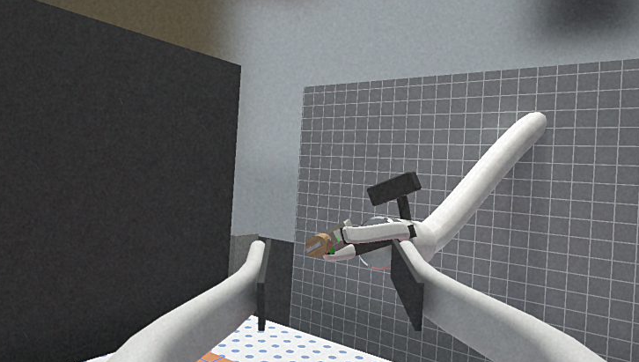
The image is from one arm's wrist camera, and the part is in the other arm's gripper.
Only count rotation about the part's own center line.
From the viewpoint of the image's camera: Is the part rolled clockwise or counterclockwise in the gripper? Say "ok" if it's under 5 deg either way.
Counterclockwise
